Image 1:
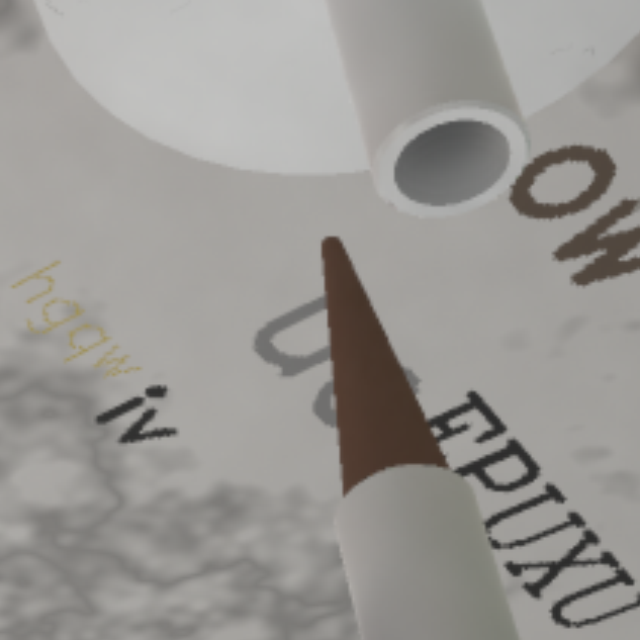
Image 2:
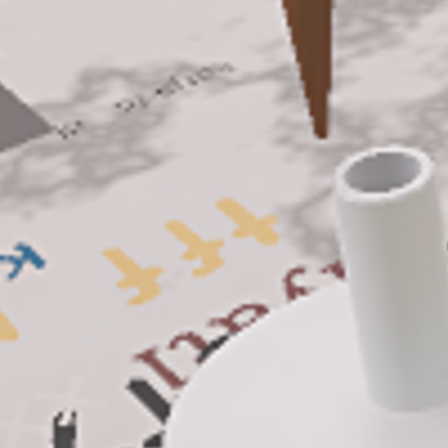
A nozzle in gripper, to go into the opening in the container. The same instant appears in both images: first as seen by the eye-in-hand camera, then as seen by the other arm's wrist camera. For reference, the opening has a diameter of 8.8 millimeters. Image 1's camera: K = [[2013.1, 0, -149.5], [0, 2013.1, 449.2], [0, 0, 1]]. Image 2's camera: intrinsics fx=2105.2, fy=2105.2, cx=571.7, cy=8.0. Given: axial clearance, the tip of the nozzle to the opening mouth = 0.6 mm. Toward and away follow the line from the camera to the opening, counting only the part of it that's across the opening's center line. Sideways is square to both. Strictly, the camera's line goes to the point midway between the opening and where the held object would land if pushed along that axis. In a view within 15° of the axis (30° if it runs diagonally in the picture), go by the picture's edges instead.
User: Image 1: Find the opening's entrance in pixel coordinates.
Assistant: (451, 163)
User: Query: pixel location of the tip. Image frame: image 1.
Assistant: (331, 243)
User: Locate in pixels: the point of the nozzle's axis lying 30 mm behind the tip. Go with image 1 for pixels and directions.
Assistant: (409, 528)
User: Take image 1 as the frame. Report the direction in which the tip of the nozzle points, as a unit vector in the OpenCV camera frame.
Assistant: [-0.02, -0.73, 0.68]
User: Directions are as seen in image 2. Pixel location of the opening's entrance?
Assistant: (382, 172)
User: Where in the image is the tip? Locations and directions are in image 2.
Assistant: (322, 136)
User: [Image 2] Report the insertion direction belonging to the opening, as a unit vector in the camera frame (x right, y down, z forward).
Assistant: [0.10, 0.89, 0.44]
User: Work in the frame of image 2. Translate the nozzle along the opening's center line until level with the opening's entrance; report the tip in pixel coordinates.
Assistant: (323, 140)
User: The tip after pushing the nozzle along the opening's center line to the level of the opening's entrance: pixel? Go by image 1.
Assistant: (329, 238)
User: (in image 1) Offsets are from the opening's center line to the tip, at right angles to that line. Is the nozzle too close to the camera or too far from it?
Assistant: Too far
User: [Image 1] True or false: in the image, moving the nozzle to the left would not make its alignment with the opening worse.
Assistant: False
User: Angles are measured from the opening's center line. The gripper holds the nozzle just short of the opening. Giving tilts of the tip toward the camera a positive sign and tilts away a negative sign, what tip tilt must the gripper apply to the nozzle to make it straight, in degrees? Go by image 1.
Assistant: +2.9°
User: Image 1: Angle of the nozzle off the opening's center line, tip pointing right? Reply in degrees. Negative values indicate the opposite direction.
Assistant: -1.1
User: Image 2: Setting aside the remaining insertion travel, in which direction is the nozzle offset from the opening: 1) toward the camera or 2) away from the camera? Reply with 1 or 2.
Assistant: 2
